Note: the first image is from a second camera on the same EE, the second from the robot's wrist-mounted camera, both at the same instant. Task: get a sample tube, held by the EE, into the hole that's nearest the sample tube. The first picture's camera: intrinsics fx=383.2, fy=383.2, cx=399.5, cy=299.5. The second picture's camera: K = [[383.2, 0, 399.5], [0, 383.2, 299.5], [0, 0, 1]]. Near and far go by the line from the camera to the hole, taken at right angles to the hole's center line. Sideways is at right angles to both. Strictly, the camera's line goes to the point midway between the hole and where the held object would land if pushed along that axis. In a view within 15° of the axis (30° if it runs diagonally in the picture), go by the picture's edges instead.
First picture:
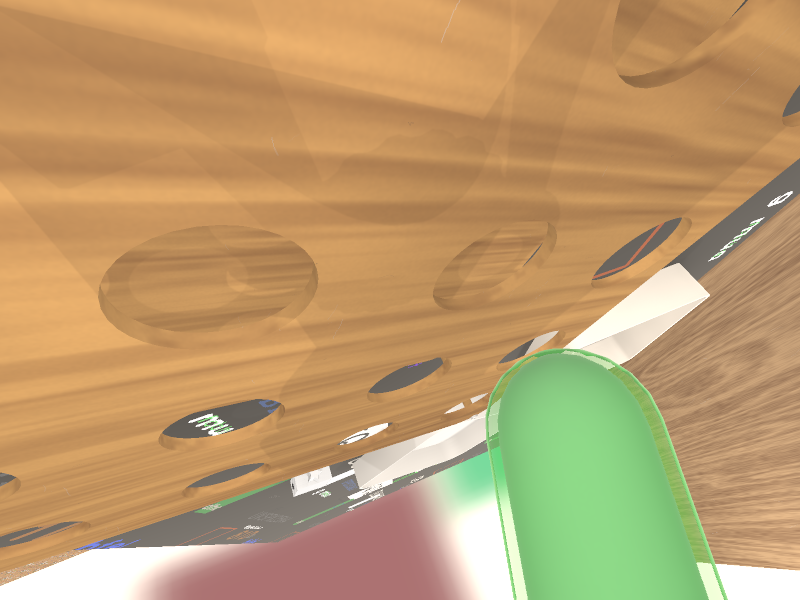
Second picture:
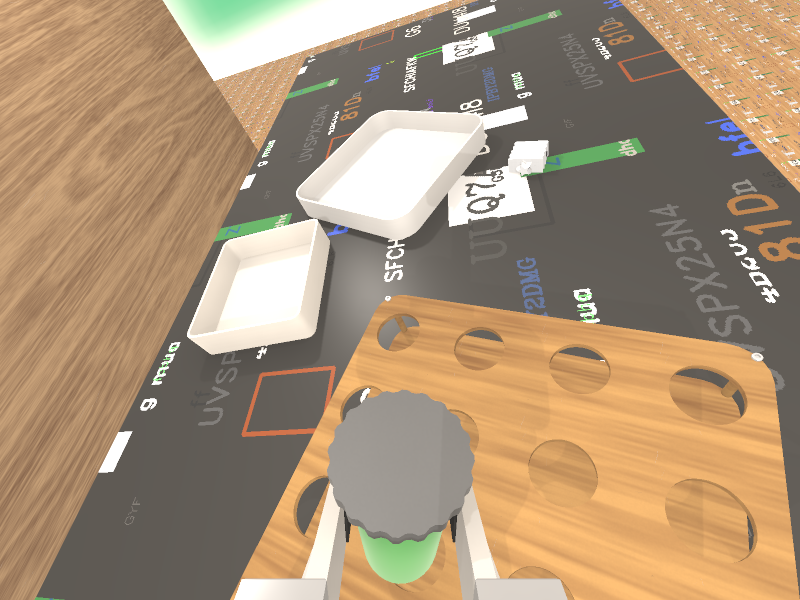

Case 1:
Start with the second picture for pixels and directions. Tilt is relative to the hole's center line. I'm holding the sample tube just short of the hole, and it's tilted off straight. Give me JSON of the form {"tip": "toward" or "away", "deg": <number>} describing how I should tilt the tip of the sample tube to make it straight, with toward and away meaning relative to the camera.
{"tip": "toward", "deg": 14}

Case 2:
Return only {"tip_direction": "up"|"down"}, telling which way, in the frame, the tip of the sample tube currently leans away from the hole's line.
{"tip_direction": "down"}

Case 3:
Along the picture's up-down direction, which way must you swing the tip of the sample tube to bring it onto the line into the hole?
Upward

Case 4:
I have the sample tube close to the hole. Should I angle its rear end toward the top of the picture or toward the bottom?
Bottom
